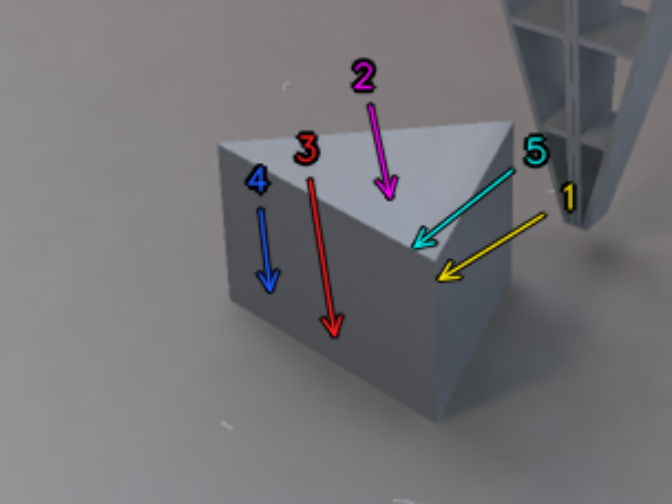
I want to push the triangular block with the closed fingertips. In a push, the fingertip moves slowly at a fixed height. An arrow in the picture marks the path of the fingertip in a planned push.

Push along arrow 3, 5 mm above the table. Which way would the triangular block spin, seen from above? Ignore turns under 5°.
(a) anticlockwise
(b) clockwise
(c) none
a
